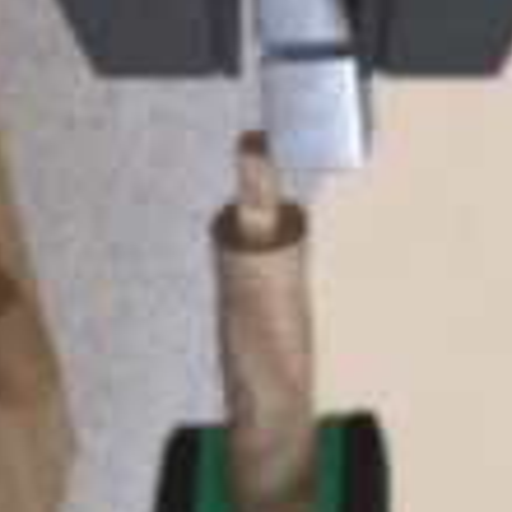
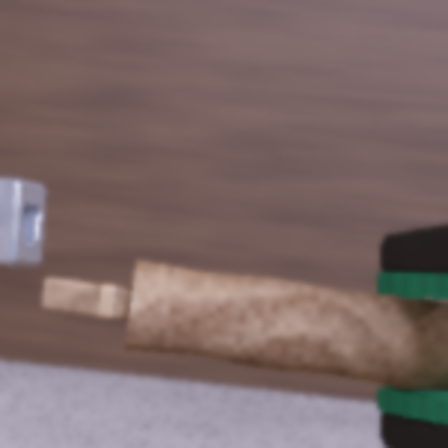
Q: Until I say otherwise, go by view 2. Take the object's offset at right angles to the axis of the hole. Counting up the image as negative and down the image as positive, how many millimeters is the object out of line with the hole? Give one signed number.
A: +5.3 mm
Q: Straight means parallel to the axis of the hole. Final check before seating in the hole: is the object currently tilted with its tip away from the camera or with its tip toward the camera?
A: It is tilted with its tip 10° toward the camera.
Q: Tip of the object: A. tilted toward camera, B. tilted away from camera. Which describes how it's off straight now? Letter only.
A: A
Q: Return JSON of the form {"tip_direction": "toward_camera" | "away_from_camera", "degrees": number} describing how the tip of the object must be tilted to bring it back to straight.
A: {"tip_direction": "away_from_camera", "degrees": 10}
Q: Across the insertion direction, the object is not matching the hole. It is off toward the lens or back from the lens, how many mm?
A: Back from the lens, 3.8 mm.
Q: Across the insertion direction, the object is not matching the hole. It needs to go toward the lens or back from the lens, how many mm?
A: Toward the lens, 3.8 mm.
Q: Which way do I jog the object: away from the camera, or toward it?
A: toward
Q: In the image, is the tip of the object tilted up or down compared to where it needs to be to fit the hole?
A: up
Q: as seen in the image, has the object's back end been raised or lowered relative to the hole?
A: it's been lowered.
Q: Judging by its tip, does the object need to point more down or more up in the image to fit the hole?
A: down
